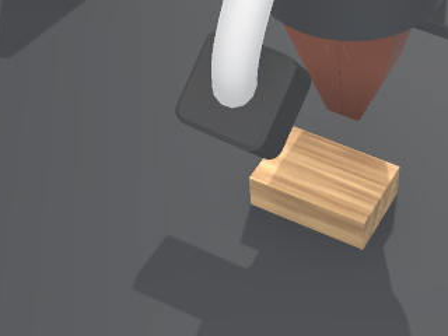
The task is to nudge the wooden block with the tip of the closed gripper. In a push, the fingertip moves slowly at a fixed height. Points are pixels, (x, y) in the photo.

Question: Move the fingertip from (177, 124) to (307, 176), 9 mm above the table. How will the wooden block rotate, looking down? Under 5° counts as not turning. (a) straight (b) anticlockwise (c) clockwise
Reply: a
